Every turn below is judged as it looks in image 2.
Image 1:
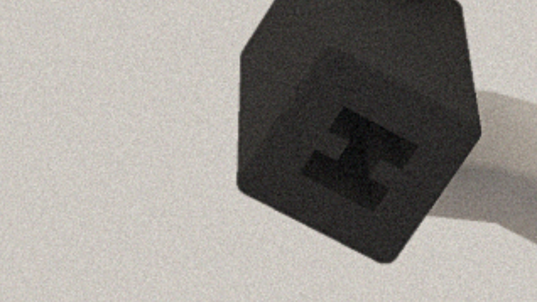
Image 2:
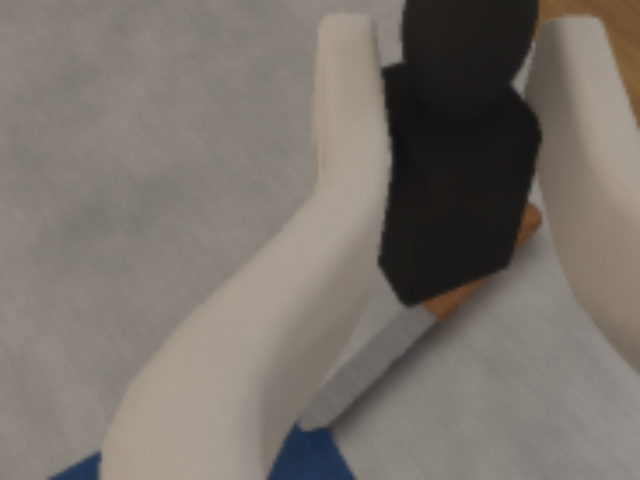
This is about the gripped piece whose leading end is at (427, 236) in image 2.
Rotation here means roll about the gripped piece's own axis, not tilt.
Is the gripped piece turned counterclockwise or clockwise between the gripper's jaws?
Counterclockwise
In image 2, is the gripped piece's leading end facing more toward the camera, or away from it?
Away
